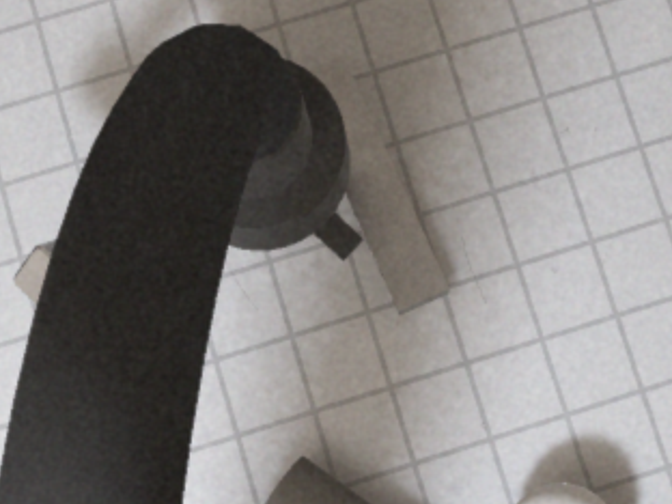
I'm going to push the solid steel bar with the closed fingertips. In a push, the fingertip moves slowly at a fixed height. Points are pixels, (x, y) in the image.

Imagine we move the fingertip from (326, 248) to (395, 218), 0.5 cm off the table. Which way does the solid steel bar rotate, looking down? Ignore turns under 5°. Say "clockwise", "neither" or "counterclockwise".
counterclockwise
